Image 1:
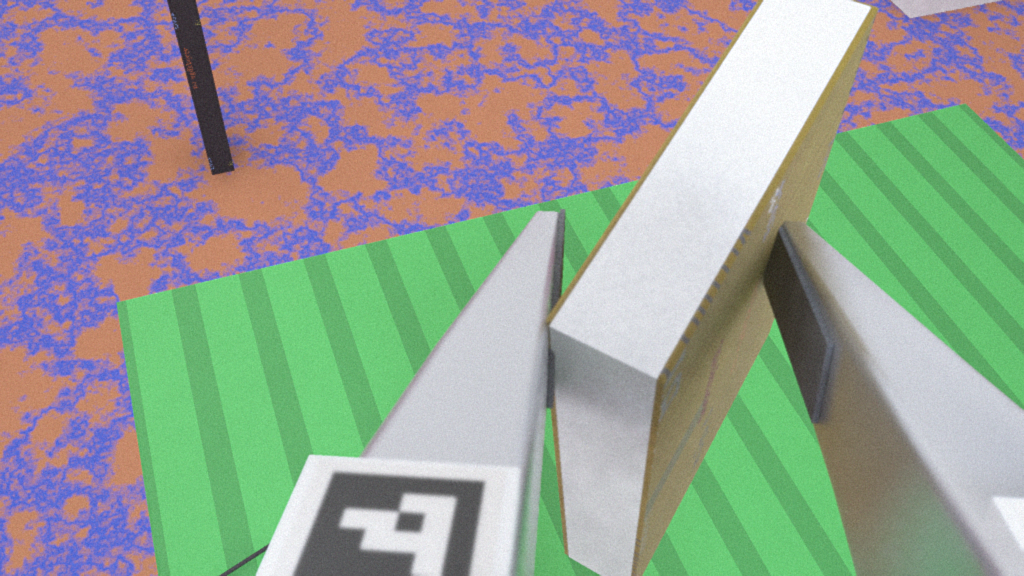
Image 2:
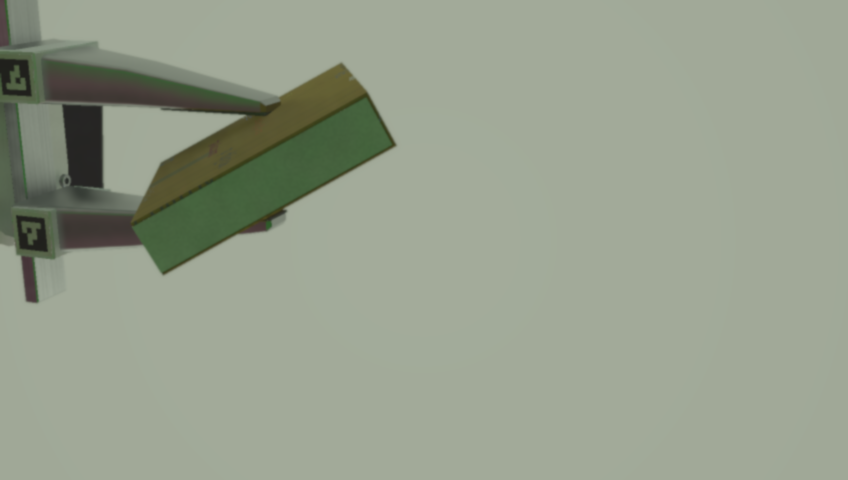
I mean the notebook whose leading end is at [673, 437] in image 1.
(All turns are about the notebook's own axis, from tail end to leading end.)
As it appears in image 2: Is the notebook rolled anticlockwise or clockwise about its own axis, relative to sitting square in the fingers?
anticlockwise
